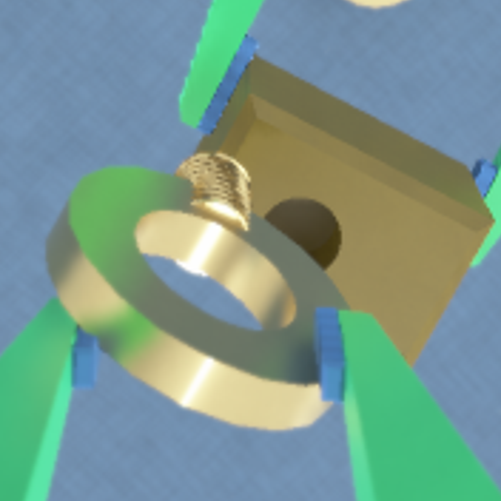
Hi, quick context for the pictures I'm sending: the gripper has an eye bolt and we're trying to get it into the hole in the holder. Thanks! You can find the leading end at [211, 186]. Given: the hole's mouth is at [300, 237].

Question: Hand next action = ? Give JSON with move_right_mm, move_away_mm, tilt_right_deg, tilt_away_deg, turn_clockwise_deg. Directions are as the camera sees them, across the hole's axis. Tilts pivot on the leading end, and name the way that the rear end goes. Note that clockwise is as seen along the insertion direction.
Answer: {"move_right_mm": 10.8, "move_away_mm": 9.3, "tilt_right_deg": 1, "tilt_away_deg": -9, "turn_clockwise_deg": 0}
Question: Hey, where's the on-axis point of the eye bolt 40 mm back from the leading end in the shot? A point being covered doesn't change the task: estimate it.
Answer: [197, 370]
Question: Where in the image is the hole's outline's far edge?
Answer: [301, 277]
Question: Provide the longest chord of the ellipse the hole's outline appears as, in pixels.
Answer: 83 px
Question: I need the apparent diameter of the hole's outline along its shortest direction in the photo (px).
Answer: 80 px
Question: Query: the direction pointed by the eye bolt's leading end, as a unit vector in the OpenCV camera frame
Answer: [0.07, -0.27, 0.96]
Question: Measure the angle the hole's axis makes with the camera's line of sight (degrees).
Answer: 19 degrees
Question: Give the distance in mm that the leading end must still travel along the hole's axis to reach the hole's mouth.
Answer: 8 mm
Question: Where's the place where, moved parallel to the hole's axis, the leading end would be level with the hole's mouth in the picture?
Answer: [212, 168]
